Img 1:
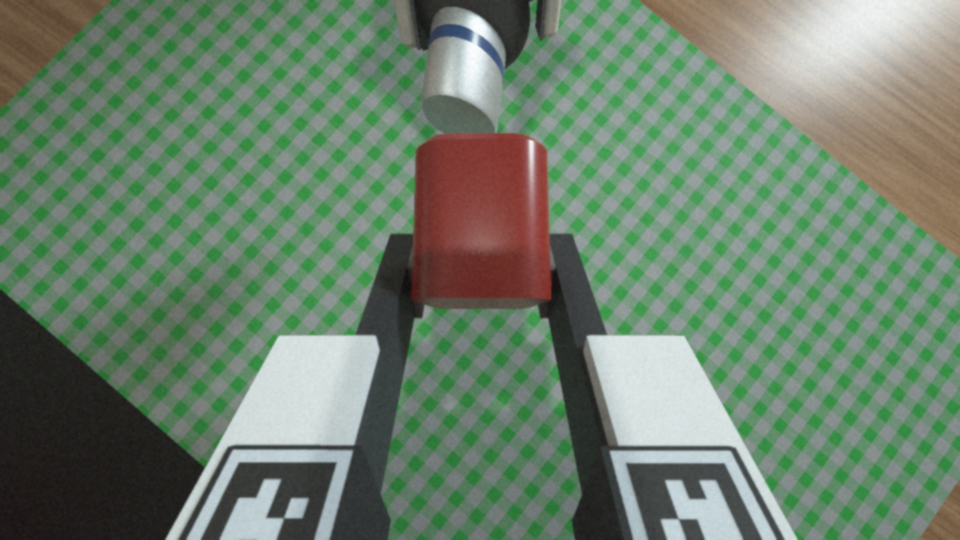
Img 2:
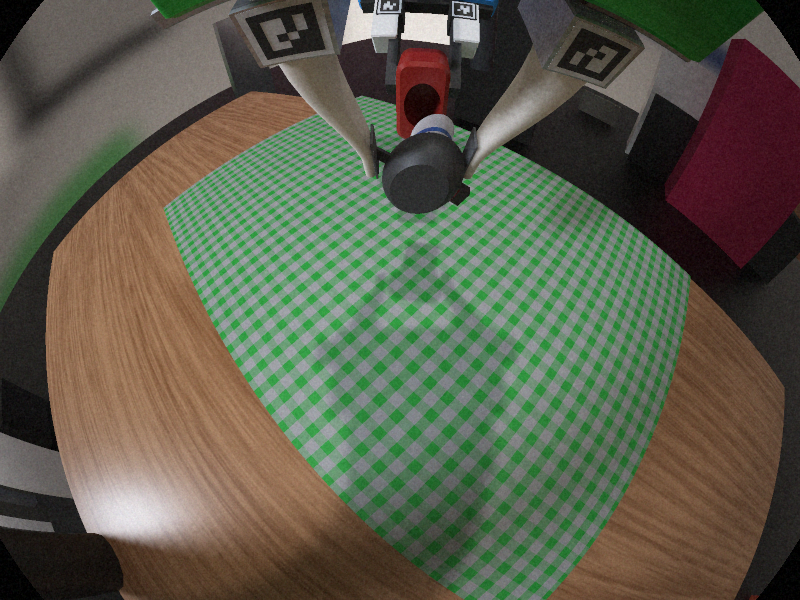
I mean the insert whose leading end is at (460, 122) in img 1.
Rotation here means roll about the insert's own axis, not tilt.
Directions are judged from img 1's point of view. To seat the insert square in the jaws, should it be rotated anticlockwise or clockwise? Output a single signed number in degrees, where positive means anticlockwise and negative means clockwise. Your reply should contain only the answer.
-27
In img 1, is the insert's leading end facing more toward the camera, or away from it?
Toward
